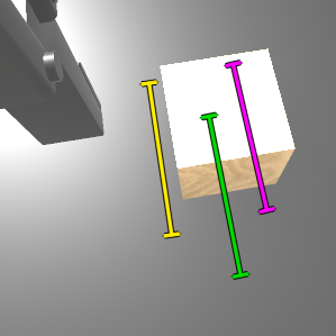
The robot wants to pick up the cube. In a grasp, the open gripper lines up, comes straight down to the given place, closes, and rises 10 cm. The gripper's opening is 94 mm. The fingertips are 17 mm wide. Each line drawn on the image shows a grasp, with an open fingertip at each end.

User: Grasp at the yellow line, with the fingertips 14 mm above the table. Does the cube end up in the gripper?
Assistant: No
